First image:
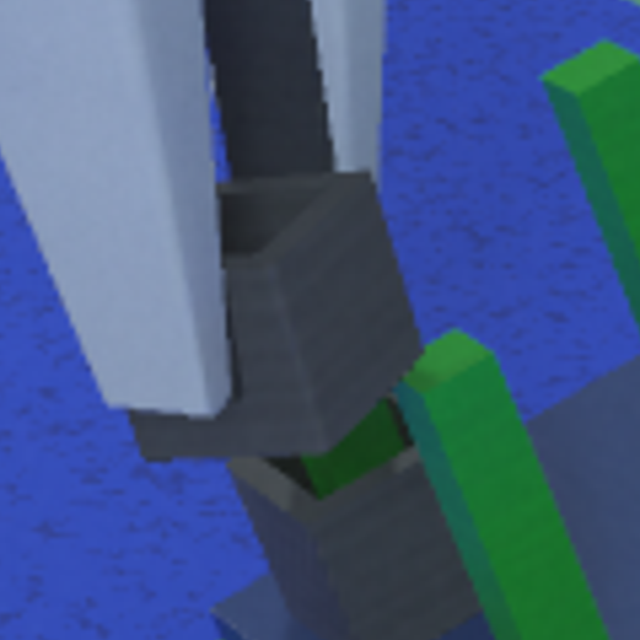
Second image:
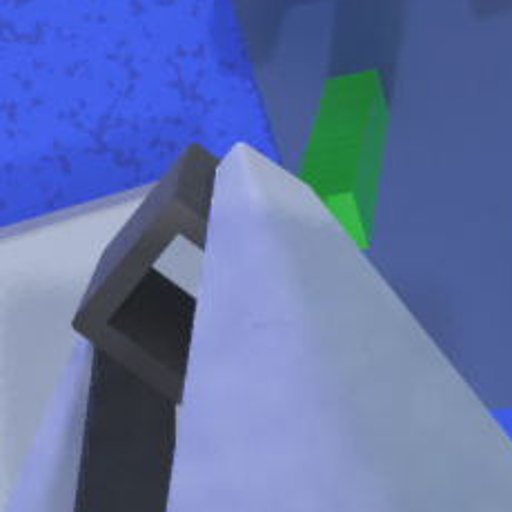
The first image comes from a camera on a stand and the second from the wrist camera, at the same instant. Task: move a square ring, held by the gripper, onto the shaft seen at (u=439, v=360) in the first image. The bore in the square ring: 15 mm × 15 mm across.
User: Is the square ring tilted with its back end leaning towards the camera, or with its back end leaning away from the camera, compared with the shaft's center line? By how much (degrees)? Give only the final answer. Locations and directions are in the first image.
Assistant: away, 5°

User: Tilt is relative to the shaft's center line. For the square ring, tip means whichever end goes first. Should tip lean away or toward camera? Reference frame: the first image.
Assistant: away

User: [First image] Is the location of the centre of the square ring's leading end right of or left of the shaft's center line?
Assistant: left

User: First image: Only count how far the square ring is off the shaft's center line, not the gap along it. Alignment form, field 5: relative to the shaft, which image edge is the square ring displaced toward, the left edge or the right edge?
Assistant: Left edge

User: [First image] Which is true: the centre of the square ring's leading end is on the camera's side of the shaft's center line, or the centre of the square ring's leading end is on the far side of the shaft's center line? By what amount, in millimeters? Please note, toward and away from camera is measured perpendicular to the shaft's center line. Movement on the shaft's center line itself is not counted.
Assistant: camera's side, 2.8 mm

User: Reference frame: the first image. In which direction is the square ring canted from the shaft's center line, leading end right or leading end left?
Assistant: left

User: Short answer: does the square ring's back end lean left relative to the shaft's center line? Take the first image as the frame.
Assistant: no

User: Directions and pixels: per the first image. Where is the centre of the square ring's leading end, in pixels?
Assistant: [284, 407]

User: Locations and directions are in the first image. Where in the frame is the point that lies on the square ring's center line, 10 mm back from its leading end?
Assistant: [256, 315]

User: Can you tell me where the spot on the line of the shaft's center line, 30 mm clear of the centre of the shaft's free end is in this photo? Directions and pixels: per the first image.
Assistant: [333, 101]

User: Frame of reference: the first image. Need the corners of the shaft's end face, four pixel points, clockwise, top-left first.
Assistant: [384, 369], [456, 328], [494, 352], [421, 394]

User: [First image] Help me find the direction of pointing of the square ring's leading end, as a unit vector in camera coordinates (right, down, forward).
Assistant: [0.27, 0.92, 0.29]

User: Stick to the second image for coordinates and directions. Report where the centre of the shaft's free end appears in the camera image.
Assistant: [329, 225]

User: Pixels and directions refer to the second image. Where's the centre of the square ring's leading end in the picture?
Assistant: [209, 245]

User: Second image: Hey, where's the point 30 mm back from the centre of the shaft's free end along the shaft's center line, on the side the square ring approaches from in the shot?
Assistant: [300, 355]

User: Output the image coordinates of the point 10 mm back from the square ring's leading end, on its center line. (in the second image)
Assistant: [201, 278]

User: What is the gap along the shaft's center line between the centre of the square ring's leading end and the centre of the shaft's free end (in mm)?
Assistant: 3.2 mm

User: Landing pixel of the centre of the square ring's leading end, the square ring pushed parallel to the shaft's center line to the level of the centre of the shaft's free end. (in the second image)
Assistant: [214, 233]

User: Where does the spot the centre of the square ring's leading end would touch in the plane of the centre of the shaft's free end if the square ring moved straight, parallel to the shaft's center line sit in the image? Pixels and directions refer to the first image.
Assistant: [296, 434]

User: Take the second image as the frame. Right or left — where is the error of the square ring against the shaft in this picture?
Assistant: Left

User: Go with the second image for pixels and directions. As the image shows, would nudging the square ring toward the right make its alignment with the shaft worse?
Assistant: No
